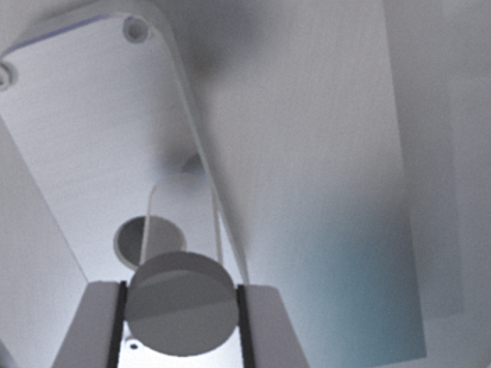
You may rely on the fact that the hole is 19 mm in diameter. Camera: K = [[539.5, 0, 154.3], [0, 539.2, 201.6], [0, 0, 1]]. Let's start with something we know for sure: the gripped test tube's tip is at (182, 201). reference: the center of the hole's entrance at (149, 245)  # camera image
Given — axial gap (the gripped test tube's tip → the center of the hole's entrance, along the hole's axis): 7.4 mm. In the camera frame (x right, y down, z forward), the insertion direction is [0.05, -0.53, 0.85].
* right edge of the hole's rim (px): (182, 247)
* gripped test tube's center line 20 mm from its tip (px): (182, 245)
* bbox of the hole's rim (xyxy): [116, 218, 182, 271]
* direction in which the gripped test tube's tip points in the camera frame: [0.05, -0.49, 0.87]
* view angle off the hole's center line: 36.7°
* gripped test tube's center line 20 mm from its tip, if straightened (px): (182, 248)
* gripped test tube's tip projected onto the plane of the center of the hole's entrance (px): (182, 187)
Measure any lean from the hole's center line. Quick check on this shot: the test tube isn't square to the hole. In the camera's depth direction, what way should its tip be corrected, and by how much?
Toward the camera, 2.6°
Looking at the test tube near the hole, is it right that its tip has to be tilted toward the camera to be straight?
Yes
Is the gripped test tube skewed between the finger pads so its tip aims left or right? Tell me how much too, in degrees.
0.0°
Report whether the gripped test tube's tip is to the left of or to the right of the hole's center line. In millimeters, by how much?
8.2 mm right
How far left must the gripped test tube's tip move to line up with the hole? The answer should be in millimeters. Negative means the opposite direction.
8.2
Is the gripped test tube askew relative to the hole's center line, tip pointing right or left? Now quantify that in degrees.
0.1° right
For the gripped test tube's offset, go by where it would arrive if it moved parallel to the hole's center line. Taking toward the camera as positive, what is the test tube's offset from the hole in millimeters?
20.1 mm
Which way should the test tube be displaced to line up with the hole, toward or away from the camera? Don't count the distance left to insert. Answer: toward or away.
away
